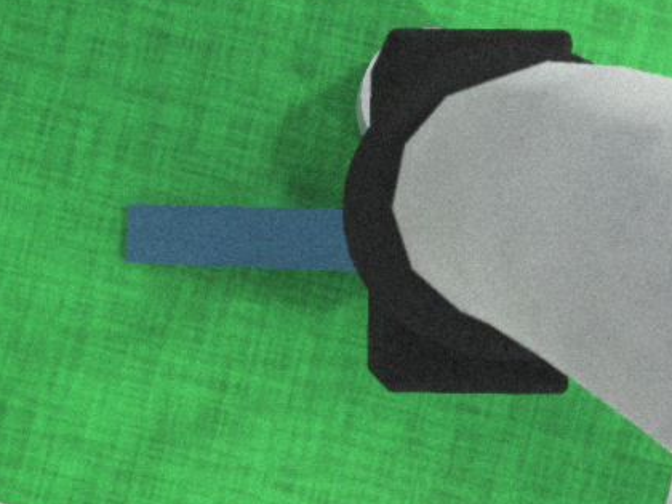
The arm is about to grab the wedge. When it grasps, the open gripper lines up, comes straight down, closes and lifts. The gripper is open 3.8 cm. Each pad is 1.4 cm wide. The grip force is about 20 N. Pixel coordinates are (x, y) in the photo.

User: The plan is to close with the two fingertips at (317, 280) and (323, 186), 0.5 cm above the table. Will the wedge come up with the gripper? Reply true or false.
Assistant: true
